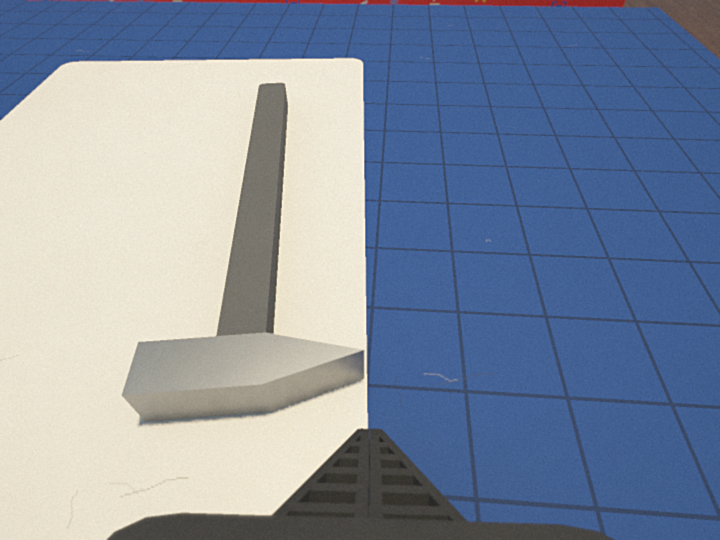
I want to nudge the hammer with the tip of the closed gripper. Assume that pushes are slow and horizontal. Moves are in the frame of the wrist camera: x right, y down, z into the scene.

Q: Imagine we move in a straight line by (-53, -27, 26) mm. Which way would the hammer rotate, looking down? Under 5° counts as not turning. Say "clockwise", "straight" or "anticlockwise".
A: straight
